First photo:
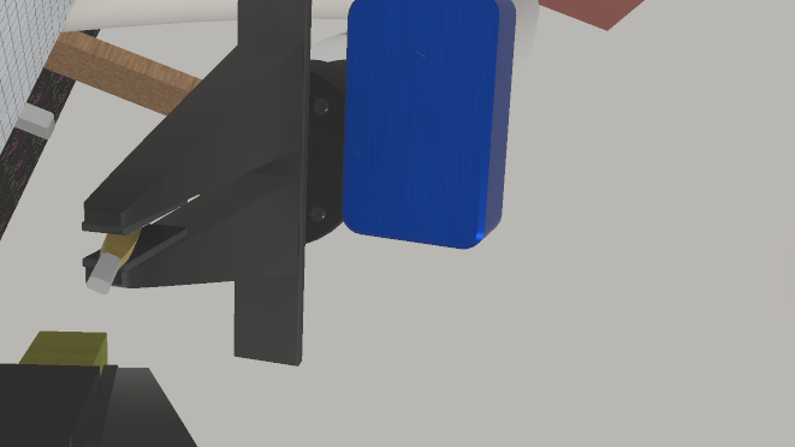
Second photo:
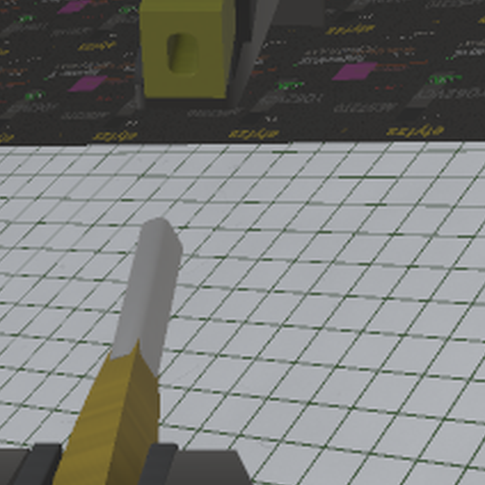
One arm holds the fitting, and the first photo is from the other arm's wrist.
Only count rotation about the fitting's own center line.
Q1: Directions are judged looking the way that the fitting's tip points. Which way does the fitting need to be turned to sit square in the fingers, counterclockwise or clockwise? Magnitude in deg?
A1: Clockwise, 22.9°
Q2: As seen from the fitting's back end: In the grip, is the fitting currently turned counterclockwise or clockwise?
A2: Counterclockwise
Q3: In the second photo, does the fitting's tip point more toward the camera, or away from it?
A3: Away
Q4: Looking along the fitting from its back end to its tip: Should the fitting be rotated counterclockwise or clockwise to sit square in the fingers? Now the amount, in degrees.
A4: Clockwise, 22.9°
